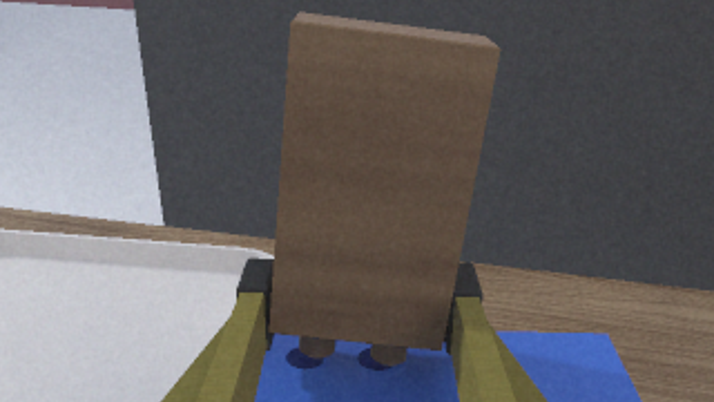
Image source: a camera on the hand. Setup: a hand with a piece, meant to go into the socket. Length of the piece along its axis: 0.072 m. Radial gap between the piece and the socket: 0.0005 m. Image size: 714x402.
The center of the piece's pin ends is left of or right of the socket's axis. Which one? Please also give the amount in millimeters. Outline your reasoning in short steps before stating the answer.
Leading end at (352, 353), socket at (341, 357)
Gap along the axis ≈ 1.5 mm
Pushed straight in, it lands at (352, 358)
Its miss has a component of 10.4 px right
Scale that way ≈ 4.24 px/mm
Offset = 10.4 / 4.24 = 2.5 mm
Answer: 2.5 mm right
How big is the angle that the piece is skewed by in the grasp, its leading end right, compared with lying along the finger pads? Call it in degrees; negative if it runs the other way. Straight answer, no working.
-6
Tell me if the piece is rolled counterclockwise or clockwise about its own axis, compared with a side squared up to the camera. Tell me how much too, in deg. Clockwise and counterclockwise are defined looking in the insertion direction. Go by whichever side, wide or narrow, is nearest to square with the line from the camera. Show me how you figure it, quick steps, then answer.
Across its leading end, its midline runs from (299, 348) to (405, 359)
Square to the camera, that would run from (299, 346) to (405, 360)
So it's rolled about 3° counterclockwise
Answer: 3° counterclockwise
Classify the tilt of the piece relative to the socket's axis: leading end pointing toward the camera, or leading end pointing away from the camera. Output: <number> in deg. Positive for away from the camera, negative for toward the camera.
-5
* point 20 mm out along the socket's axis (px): (342, 284)
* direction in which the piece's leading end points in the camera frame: [-0.12, 0.89, 0.45]
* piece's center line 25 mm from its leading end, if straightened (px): (353, 259)
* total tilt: 7°
